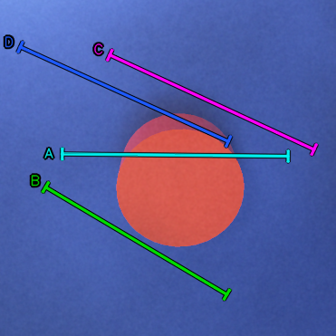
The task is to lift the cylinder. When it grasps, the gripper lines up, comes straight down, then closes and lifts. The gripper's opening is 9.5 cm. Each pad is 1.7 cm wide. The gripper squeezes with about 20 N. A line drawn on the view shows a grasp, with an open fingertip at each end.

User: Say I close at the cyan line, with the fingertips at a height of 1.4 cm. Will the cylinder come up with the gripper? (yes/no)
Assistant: yes
